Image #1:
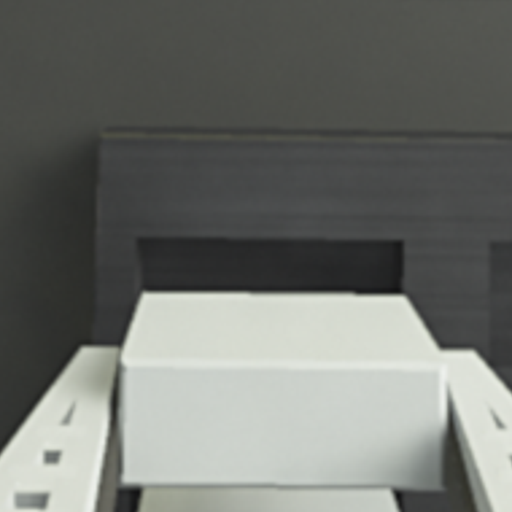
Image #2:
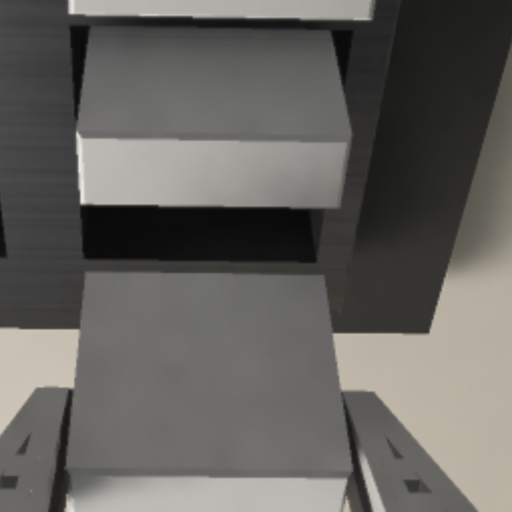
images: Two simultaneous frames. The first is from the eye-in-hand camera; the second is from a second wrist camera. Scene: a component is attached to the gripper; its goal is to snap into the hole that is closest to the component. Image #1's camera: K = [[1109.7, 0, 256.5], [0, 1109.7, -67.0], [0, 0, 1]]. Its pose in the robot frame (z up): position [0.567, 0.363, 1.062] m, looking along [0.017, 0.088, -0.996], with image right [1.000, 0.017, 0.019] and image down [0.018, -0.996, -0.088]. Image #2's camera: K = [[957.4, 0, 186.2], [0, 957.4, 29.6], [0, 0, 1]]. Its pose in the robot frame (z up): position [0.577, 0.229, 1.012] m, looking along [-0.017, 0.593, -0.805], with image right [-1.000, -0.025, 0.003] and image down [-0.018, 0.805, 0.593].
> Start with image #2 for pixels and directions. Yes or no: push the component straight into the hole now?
Yes. It's lined up and straight, so push it straight in.
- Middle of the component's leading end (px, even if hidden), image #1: (273, 344)
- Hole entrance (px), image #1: (269, 301)
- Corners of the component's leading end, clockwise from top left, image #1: (148, 297), (398, 300), (398, 391), (146, 388)
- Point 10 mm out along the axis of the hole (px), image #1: (271, 322)
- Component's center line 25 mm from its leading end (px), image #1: (282, 421)
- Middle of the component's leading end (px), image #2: (203, 298)
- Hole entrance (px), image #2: (201, 224)
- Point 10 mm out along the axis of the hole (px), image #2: (203, 282)
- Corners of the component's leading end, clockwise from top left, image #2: (90, 271), (318, 274), (310, 324), (93, 321)
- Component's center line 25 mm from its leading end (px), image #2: (207, 492)
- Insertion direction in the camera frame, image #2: [0.00, -0.59, 0.80]
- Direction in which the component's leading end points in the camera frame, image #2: [0.00, -0.59, 0.80]
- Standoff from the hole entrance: 13.8 mm
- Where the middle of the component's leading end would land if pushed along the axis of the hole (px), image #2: (201, 217)
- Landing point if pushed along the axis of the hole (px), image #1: (269, 313)
